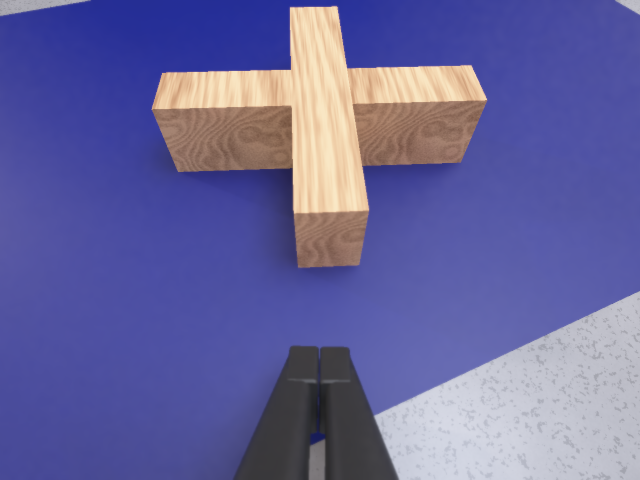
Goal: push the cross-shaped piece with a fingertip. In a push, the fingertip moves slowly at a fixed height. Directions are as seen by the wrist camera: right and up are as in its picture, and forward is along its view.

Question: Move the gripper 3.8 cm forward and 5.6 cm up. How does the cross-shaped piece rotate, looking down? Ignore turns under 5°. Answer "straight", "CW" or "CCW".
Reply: straight

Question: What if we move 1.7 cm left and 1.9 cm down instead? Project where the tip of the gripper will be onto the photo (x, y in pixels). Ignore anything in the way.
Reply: [263, 435]
